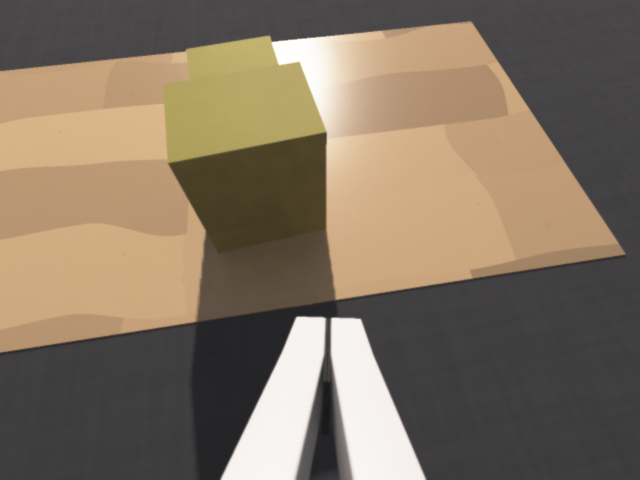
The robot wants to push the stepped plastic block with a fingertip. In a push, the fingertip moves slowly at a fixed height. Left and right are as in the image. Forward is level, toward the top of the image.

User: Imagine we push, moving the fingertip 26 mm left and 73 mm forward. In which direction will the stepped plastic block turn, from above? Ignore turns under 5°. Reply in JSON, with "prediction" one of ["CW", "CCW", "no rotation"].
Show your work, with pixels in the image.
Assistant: The push goes from (327, 341) to (261, 158).
In the image, it goes mostly up.
The center of mass is at (249, 137). Projected to the push's height, it's at (240, 100).
The push's line passes through the center of mass.
Pushing up, through the center of mass, slides it with almost no turn.
Answer: {"prediction": "no rotation"}

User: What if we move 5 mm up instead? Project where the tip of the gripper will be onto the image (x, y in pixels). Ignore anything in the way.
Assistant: (328, 336)

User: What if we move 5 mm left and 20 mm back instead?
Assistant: (308, 417)
